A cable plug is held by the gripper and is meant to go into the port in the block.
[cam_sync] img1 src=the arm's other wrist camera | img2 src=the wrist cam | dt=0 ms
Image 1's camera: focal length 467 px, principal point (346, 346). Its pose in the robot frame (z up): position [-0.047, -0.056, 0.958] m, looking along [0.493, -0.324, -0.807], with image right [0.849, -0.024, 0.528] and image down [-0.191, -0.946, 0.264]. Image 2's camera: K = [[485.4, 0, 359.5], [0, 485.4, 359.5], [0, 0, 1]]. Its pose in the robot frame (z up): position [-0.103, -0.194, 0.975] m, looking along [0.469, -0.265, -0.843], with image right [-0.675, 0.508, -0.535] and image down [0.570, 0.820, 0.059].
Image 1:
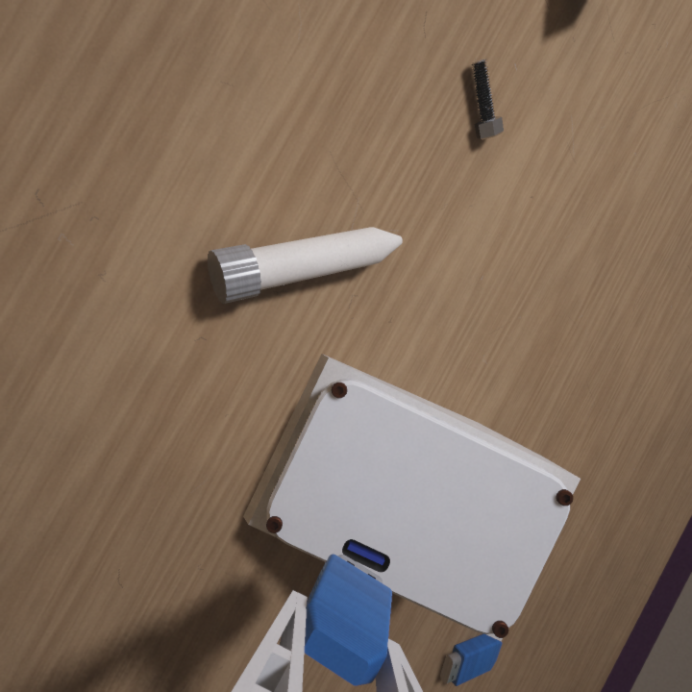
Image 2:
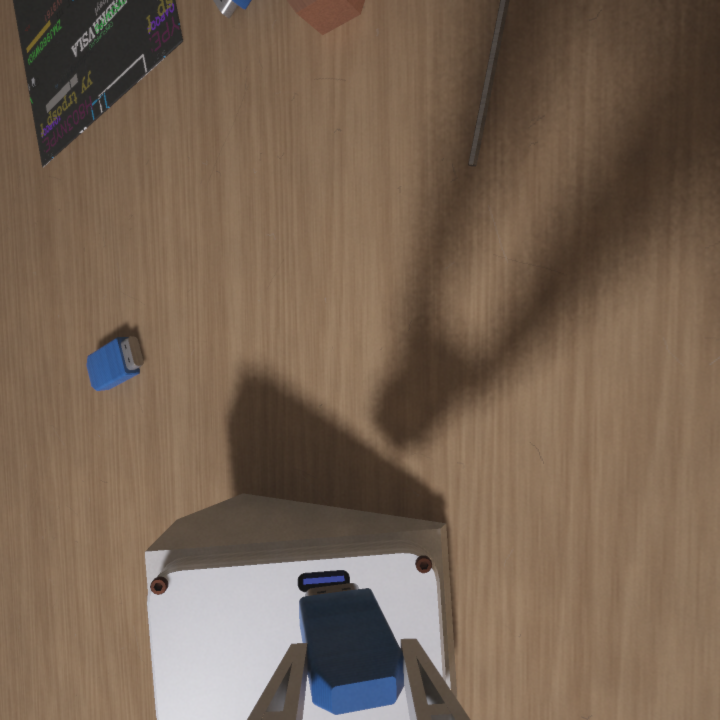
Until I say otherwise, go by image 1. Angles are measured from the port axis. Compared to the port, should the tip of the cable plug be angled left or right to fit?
Left.
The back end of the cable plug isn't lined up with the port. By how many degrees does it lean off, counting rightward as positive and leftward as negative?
-9°
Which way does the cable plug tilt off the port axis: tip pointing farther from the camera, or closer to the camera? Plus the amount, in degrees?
6° farther
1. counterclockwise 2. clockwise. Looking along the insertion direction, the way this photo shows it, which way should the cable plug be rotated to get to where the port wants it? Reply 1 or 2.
1
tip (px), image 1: (357, 573)
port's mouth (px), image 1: (366, 555)
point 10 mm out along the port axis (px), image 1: (368, 569)
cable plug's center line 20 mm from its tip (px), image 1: (350, 603)
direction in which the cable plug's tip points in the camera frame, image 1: [0.14, 0.06, 0.99]
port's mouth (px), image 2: (323, 581)
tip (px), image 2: (332, 595)
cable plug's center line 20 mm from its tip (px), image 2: (343, 630)
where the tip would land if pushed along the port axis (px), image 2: (333, 576)
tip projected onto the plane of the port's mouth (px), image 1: (355, 555)
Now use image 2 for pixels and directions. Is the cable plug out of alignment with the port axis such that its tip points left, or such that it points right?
left
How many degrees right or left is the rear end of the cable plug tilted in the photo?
11° right.
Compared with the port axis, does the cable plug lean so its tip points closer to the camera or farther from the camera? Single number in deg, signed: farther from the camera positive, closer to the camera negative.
+1
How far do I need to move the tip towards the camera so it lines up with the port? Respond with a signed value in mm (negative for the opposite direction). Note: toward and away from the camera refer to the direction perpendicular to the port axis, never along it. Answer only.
-2.0
